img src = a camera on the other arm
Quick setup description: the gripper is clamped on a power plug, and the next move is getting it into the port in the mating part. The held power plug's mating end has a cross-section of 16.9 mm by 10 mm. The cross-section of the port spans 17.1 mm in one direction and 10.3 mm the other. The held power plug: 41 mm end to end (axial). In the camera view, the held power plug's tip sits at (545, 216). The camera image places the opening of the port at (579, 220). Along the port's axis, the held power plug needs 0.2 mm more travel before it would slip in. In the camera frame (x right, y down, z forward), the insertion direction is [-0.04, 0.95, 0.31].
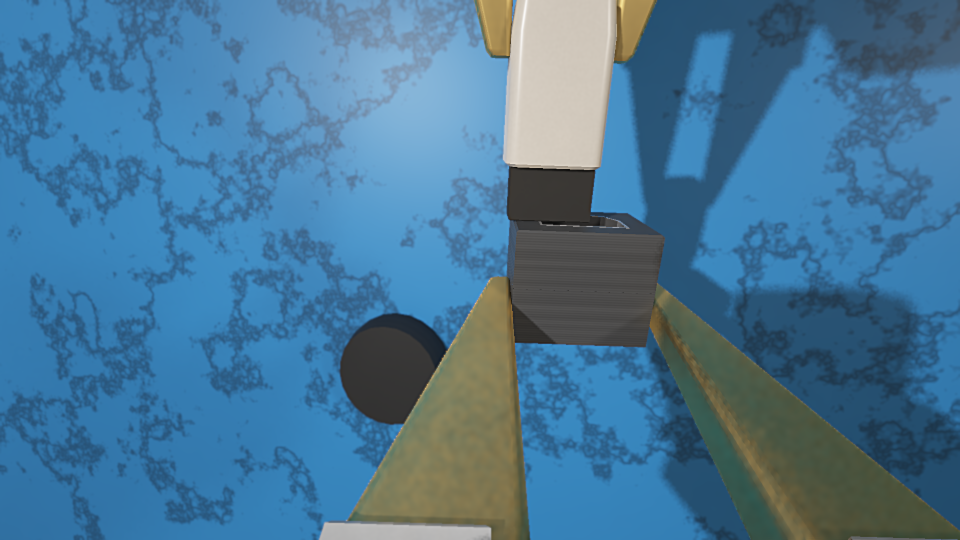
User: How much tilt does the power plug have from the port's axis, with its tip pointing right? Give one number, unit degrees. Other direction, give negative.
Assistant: 0
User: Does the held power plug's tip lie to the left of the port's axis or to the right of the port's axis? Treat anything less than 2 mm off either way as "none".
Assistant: left
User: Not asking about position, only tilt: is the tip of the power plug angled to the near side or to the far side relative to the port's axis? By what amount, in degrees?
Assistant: 0°
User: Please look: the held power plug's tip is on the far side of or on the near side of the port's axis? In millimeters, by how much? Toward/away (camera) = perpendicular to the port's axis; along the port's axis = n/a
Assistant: 0.5 mm to the far side
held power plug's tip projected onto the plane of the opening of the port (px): (545, 217)
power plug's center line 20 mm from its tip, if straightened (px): (553, 120)
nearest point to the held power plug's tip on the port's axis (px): (579, 219)
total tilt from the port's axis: 0°
